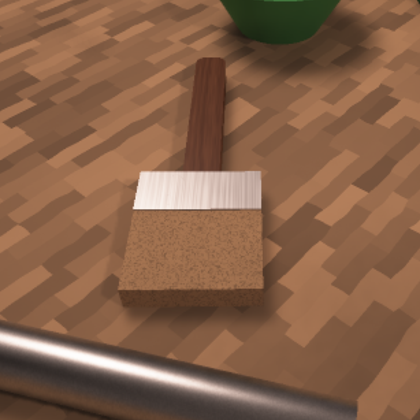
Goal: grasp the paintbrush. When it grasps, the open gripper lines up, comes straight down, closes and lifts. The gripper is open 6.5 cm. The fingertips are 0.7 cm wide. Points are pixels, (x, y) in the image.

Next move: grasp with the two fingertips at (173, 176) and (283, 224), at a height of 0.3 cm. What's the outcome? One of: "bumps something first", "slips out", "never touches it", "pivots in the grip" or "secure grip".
secure grip
